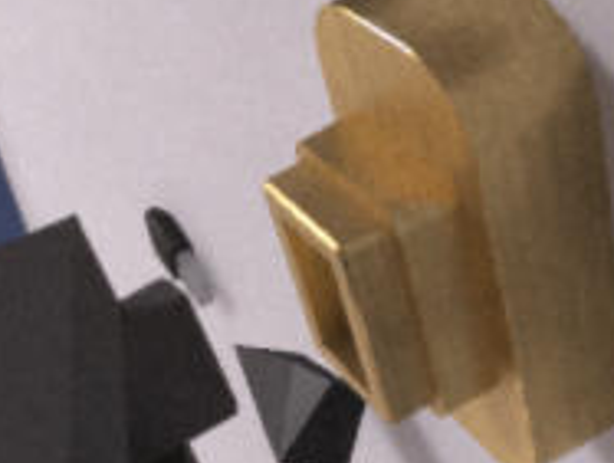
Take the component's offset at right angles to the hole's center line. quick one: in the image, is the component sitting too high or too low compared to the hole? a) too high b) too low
a

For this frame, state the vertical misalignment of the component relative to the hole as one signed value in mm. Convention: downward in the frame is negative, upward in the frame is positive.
+3 mm

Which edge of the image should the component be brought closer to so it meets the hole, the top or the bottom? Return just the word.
bottom
